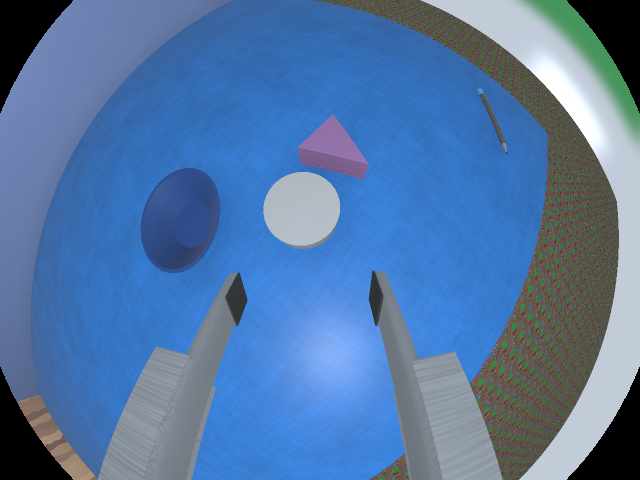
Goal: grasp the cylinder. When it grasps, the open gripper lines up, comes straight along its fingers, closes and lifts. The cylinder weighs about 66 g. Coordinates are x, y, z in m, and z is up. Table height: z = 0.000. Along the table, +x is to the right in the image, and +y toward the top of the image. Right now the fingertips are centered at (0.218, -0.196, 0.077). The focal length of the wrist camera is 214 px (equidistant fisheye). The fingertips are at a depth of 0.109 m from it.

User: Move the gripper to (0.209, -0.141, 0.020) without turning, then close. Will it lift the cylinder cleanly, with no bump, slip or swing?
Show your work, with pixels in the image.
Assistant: Open fingertips: (261, 215) and (342, 213)
Their height above the table: 0.020 m
Way in: clear.
The fingers overlap it by 0.012 m from their tips.
Width at the pads: 0.062 m
Once gripped, the pads press on it head-on.
Weight: about 66 g
Center of mass: (302, 210)
The pads can hold that.
Answer: Yes.
